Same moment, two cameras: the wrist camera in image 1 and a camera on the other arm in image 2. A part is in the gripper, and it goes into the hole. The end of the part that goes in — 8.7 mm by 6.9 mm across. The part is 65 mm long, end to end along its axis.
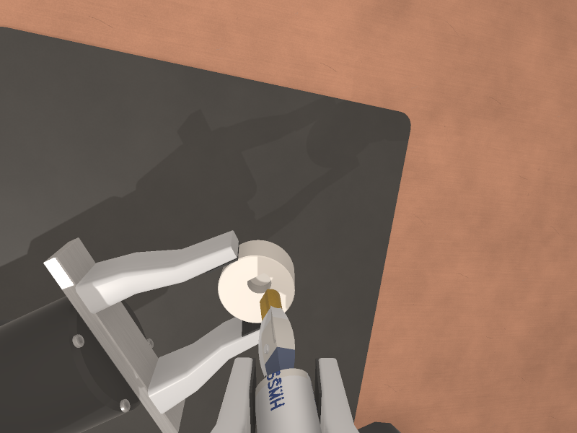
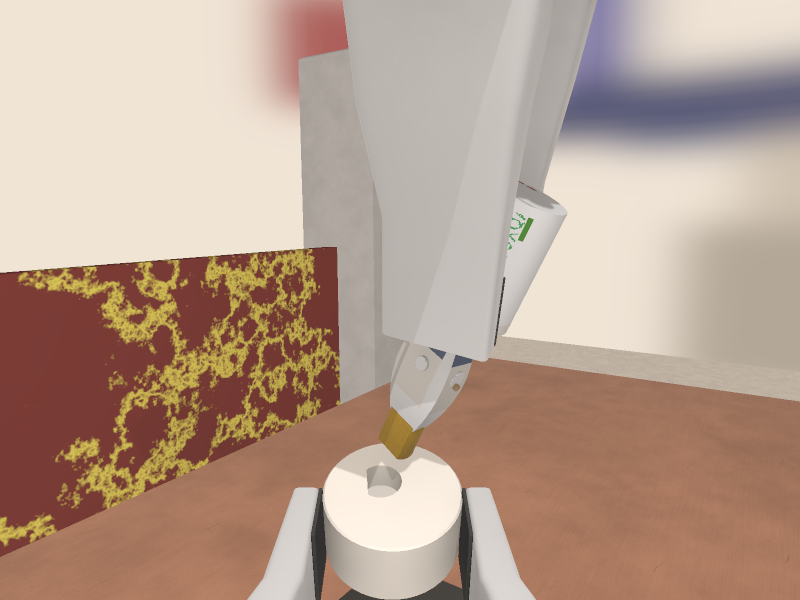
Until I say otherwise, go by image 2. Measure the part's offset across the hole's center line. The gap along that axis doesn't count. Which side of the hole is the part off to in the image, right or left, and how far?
Right, 3.3 mm
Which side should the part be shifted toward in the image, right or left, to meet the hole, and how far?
Left, 3.3 mm
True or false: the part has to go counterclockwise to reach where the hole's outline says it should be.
False.
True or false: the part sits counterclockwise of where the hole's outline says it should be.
True.
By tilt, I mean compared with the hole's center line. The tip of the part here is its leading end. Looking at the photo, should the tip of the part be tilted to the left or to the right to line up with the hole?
To the right.
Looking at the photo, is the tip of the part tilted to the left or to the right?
To the left.
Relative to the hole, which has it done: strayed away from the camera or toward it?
away
